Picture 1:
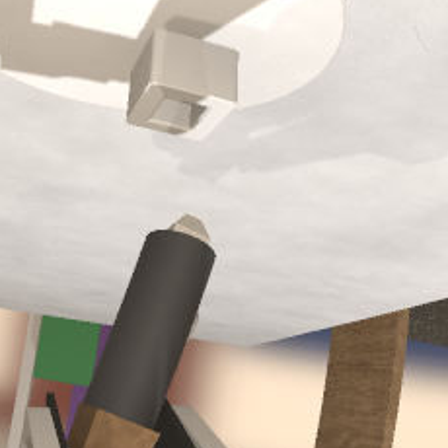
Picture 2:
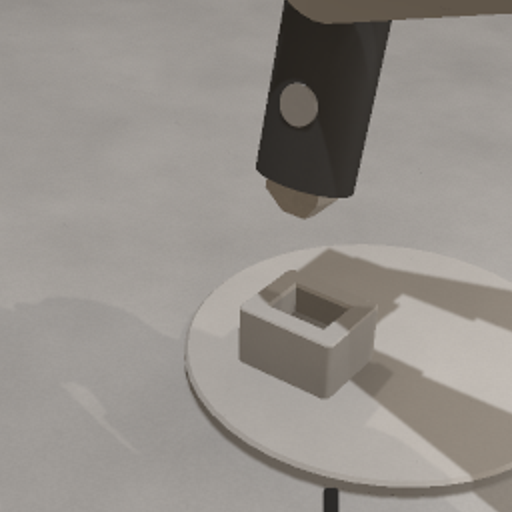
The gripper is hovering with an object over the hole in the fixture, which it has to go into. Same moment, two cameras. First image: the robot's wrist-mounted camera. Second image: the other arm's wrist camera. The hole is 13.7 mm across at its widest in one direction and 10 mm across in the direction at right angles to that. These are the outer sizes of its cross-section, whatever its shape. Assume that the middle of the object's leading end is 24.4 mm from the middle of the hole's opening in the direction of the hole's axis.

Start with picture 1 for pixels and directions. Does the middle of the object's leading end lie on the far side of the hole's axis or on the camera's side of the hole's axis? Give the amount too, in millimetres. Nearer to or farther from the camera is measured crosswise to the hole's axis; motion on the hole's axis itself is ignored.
2.5 mm to the far side
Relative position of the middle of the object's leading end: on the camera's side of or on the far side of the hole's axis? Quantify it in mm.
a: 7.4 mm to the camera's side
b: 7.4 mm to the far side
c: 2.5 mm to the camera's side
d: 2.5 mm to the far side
d
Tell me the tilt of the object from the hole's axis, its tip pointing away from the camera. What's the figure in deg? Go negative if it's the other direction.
5
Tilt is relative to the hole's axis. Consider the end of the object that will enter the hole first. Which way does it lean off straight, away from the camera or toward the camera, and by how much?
Away from the camera, 5°
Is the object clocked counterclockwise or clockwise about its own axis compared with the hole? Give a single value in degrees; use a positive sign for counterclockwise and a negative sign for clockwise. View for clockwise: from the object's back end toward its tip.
1
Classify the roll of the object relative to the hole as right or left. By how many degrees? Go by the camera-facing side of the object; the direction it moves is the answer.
1 degree left
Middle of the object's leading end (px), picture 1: [190, 219]
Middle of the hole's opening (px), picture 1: [178, 114]
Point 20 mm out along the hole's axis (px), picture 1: [171, 195]
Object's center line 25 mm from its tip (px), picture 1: [153, 323]
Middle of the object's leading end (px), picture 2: [297, 213]
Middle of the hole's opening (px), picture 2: [309, 305]
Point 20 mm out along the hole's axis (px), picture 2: [315, 224]
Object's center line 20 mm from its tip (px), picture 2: [317, 114]
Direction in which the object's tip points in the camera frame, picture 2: [-0.21, 0.86, 0.47]
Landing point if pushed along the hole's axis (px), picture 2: [292, 314]
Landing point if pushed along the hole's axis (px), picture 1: [198, 121]
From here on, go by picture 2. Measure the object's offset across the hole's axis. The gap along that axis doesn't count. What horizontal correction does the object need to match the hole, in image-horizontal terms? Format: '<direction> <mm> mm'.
right 3.6 mm
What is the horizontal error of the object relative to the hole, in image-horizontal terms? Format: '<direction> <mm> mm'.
left 3.6 mm
